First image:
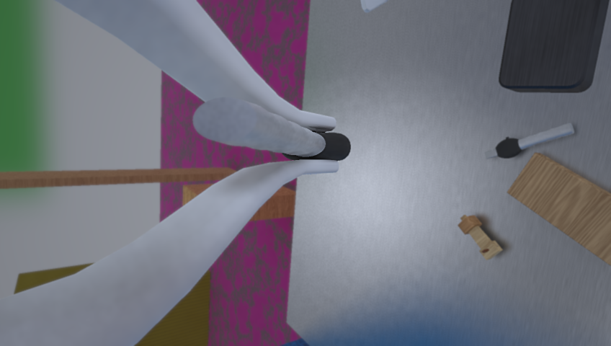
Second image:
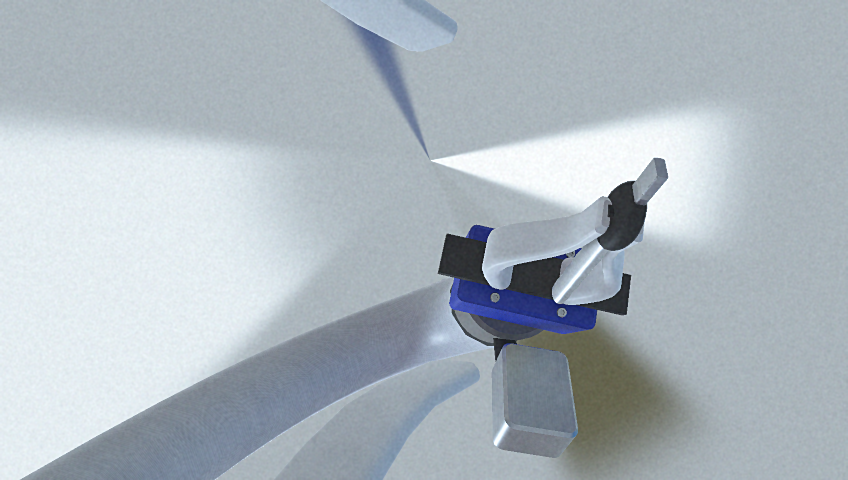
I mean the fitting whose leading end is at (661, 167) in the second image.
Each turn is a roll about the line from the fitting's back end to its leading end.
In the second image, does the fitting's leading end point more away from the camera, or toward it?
toward
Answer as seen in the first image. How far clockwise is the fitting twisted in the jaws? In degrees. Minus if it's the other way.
5
